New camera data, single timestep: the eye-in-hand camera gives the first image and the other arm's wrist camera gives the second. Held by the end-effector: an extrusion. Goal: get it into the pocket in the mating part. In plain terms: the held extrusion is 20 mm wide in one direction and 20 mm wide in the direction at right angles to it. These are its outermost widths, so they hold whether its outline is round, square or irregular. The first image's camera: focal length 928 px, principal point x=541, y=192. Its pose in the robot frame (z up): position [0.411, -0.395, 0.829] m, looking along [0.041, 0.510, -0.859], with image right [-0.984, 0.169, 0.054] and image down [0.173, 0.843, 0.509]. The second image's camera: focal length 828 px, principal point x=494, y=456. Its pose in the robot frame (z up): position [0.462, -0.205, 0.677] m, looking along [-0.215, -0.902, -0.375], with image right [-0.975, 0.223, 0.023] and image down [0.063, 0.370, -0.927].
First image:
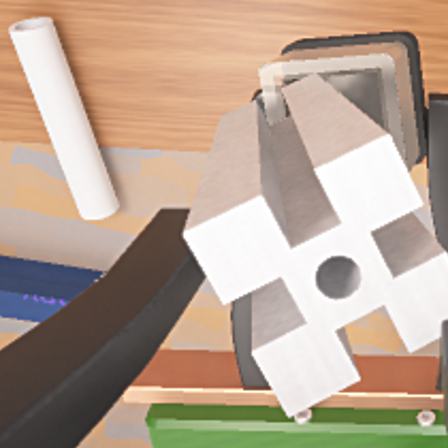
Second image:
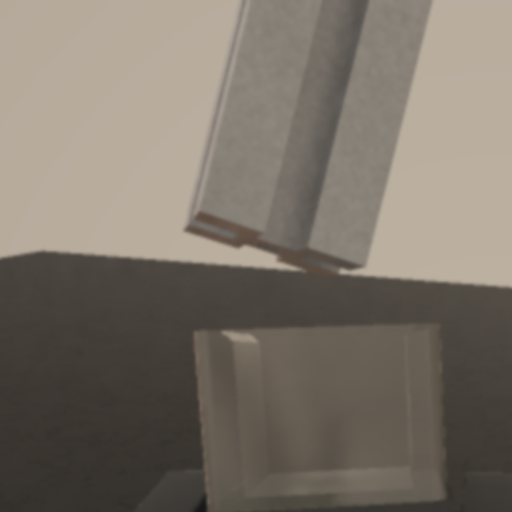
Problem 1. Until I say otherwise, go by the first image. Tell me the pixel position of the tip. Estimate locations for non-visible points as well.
x=291, y=139

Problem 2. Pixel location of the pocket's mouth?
x=334, y=125

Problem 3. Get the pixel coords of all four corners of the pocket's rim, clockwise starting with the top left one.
x=279, y=81, x=376, y=73, x=388, y=167, x=294, y=175

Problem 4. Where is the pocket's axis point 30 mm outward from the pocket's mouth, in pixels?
x=300, y=158

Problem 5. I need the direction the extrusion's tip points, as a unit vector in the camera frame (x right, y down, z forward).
[-0.29, -0.17, 0.94]

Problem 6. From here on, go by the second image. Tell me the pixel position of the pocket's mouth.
x=326, y=330

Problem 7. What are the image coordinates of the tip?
x=270, y=248

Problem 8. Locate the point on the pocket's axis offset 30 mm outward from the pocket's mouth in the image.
x=312, y=90

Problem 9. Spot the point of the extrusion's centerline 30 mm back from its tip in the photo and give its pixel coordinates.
x=327, y=19

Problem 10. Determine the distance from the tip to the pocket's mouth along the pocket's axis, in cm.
1.1 cm

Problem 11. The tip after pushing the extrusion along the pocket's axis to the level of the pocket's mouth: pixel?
x=276, y=331

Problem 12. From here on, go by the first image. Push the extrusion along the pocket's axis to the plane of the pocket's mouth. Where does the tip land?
x=304, y=128

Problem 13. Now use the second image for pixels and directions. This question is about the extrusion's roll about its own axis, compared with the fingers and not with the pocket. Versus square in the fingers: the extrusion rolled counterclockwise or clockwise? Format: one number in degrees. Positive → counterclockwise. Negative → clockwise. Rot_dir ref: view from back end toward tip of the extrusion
26

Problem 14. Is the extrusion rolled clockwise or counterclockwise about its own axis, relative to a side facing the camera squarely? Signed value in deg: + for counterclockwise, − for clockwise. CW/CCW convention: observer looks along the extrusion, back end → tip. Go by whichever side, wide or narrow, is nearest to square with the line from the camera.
9

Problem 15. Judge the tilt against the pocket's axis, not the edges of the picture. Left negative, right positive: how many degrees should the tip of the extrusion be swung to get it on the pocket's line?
17°

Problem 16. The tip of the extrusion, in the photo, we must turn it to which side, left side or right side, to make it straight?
right

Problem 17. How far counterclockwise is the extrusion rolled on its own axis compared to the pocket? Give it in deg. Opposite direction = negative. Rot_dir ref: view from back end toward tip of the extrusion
18

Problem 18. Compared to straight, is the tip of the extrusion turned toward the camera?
Yes

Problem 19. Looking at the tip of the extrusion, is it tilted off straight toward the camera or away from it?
Toward
